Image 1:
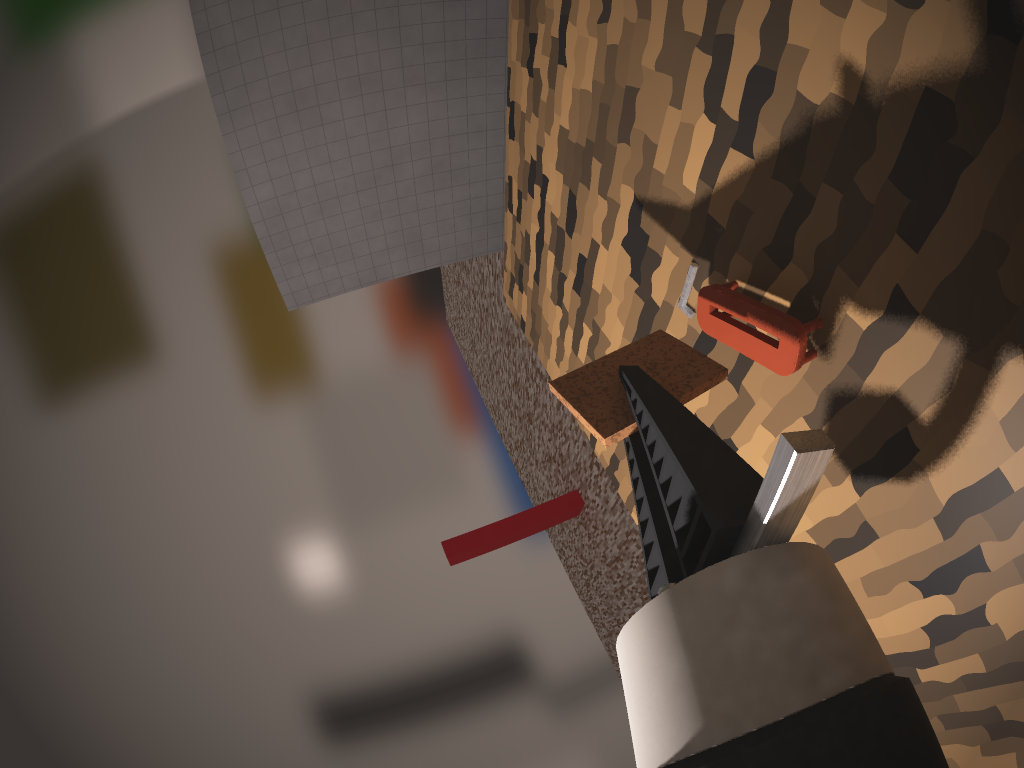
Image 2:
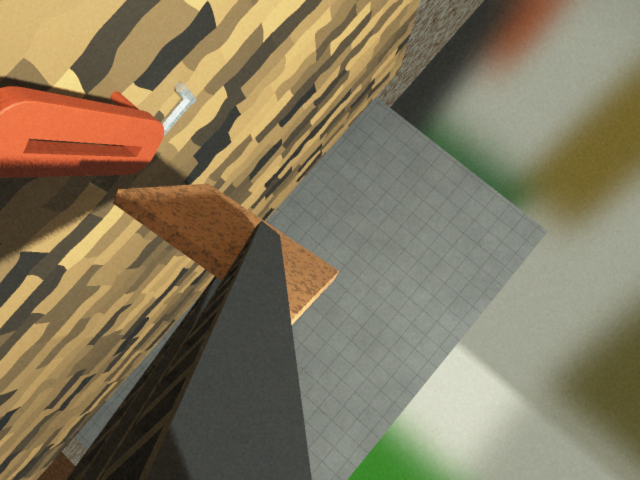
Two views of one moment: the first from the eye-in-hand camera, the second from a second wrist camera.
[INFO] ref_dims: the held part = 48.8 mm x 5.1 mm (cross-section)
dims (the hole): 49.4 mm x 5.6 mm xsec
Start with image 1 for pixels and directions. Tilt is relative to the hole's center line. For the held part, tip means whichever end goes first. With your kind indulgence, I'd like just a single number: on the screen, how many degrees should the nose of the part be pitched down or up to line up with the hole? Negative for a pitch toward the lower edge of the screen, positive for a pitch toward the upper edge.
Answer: -6°

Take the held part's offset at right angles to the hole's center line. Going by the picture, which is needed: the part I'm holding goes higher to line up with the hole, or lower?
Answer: higher

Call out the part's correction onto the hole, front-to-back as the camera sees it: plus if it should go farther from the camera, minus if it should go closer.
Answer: -6 mm

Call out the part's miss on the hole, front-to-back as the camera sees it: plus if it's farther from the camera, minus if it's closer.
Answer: +6 mm

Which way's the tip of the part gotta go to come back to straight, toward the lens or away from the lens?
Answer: Away

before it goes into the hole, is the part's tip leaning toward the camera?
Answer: yes
